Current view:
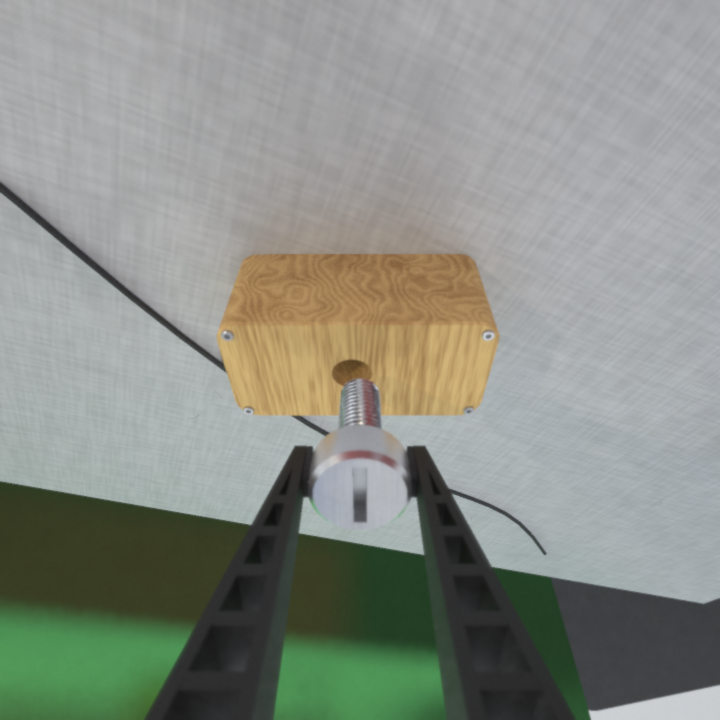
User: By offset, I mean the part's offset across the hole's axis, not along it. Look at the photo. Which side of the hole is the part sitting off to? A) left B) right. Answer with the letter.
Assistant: B

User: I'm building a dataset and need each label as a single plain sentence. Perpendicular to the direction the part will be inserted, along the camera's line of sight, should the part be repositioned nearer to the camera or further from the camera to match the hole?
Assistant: It should be repositioned further from the camera.

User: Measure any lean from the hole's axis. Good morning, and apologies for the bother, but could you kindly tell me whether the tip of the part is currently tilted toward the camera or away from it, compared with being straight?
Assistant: Away

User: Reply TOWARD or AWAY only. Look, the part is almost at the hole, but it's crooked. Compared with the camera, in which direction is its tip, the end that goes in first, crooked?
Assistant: AWAY

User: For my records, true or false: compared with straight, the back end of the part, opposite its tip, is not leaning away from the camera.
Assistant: True
